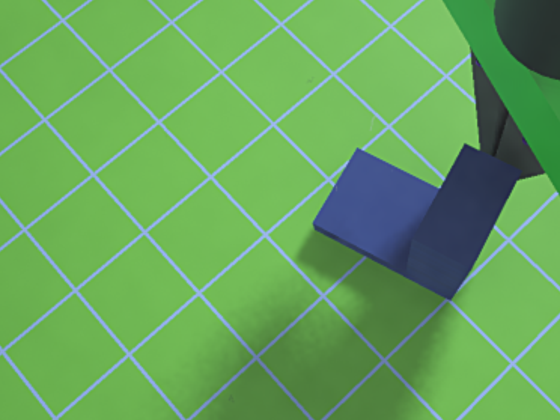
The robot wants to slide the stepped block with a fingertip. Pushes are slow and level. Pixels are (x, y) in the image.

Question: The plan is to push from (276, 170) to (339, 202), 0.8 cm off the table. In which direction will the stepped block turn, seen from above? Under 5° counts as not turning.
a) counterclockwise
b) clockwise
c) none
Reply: c
